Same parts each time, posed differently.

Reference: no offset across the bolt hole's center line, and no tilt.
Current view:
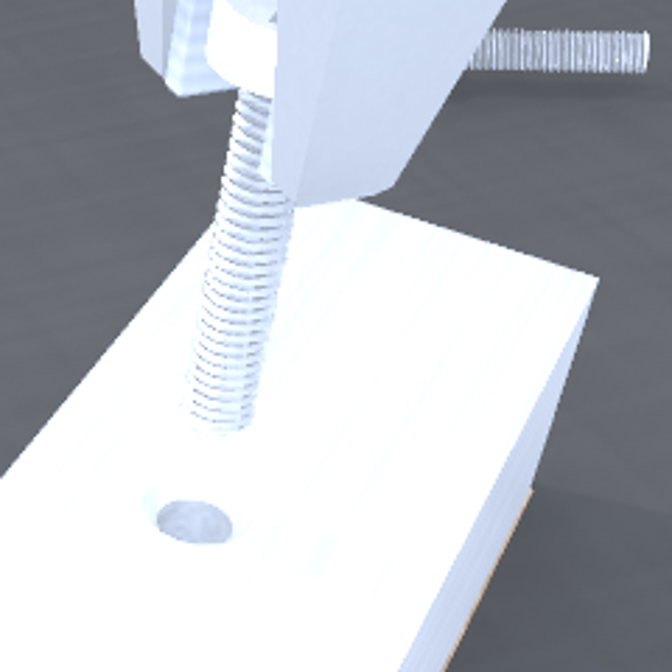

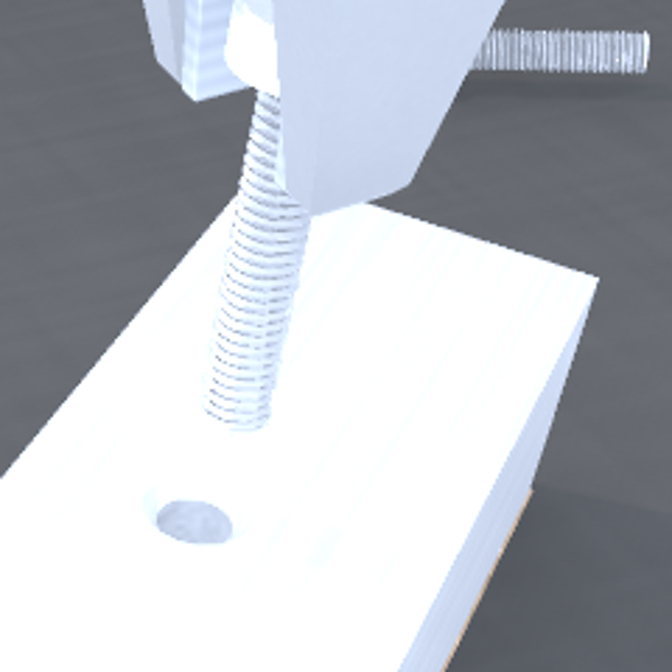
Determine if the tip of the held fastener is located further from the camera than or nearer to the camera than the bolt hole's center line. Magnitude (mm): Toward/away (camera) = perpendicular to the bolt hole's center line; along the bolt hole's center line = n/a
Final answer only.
Further, 0.9 mm

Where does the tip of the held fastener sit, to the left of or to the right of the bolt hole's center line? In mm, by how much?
Right, 1.3 mm

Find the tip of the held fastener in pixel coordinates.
[232, 416]

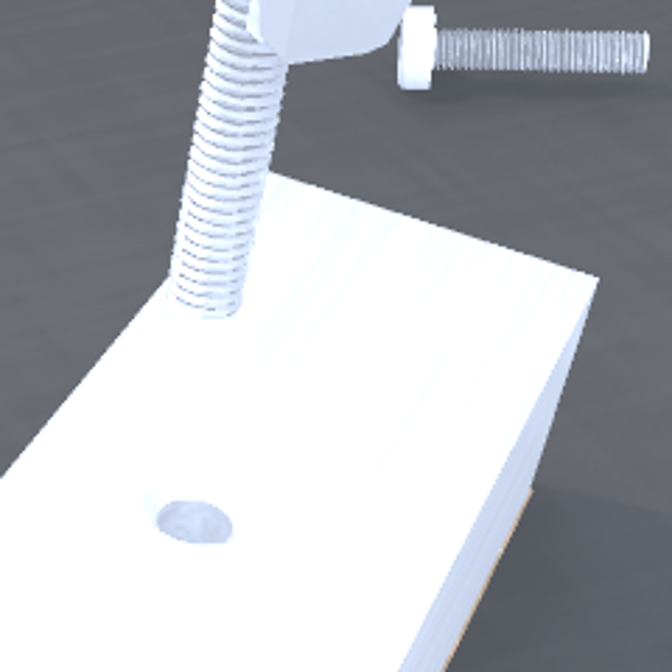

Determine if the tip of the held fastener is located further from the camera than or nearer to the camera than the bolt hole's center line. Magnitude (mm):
Nearer, 1.0 mm

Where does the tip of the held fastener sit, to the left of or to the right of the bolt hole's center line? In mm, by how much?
Left, 2.6 mm

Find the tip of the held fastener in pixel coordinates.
[202, 304]
